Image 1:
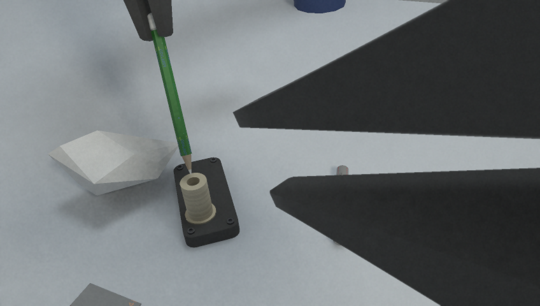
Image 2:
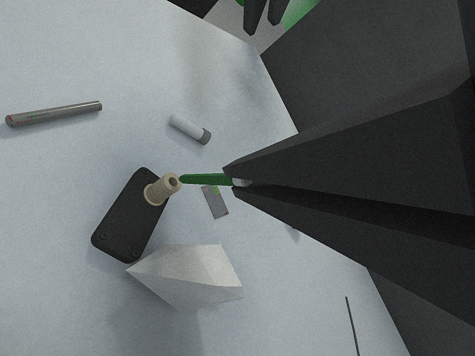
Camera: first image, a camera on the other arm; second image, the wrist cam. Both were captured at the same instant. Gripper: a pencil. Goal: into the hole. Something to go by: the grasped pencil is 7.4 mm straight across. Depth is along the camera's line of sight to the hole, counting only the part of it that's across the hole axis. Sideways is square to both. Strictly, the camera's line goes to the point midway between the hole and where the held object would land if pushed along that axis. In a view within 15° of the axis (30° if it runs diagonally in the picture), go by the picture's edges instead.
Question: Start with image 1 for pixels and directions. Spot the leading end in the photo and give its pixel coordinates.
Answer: (190, 174)
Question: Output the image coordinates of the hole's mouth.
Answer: (193, 181)
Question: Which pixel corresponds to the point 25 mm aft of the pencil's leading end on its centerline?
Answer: (182, 136)
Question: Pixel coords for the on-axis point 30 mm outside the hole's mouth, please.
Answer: (184, 144)
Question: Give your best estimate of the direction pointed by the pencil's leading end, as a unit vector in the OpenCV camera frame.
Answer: [0.21, 0.97, 0.12]
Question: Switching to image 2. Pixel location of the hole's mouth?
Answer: (173, 181)
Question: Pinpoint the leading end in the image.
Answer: (177, 178)
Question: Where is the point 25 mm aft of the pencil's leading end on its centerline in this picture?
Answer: (189, 178)
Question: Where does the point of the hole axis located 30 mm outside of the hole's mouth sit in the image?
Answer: (195, 166)
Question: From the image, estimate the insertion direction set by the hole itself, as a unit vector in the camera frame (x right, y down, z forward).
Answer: [-0.71, 0.41, 0.57]
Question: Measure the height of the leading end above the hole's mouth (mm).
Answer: 6.3
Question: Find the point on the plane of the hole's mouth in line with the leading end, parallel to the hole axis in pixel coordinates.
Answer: (173, 181)
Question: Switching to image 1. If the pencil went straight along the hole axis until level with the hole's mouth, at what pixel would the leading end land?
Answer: (192, 181)
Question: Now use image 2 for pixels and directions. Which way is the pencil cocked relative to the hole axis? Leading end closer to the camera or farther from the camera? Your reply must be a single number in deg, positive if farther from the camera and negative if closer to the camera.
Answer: 29
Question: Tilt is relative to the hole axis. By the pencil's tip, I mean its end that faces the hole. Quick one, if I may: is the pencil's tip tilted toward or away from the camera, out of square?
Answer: Away
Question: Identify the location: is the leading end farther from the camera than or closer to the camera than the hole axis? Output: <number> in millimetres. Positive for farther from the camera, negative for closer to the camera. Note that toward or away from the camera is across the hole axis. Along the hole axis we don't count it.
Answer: 0.2
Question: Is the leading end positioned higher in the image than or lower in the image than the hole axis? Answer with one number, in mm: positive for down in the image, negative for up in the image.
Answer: 0.3
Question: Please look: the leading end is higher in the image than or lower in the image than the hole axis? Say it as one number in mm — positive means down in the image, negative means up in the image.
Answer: 0.3
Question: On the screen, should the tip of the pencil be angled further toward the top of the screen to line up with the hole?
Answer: No
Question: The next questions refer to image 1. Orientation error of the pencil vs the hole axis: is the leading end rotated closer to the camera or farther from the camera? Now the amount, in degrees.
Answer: 31° closer
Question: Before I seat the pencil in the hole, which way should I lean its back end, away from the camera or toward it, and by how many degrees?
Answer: Toward the camera, by 31 degrees.
